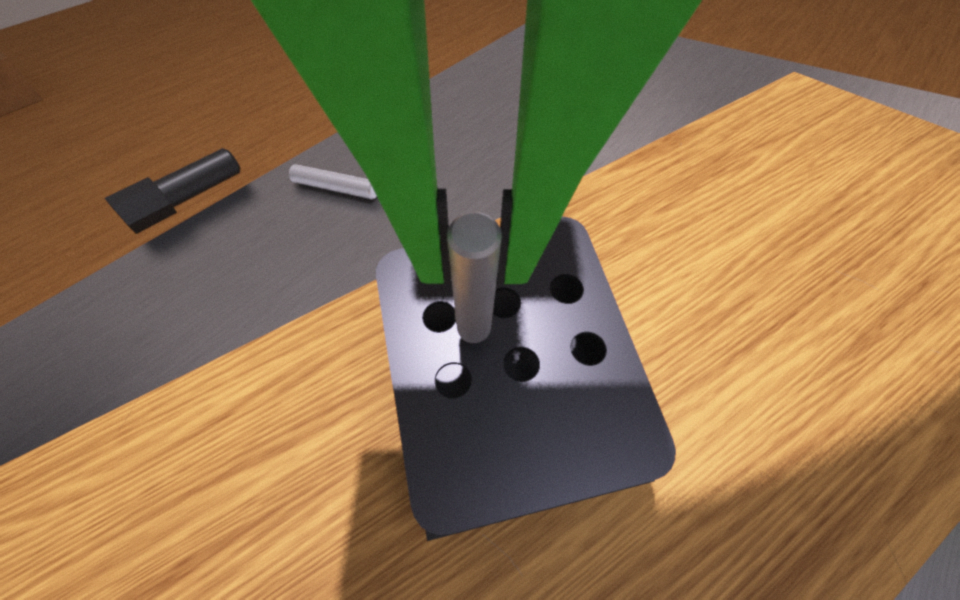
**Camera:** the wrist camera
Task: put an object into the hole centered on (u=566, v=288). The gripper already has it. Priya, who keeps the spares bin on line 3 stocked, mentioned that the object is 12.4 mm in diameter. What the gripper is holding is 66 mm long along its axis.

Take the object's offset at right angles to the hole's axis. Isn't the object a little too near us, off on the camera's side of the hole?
Yes
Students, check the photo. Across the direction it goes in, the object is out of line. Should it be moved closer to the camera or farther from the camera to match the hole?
Farther
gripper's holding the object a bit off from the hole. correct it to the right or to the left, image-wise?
to the right
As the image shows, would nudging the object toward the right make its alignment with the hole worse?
No
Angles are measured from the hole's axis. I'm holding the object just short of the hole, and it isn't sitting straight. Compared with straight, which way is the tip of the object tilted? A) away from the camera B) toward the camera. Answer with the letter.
A
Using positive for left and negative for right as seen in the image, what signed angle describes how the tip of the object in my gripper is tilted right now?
2.3°
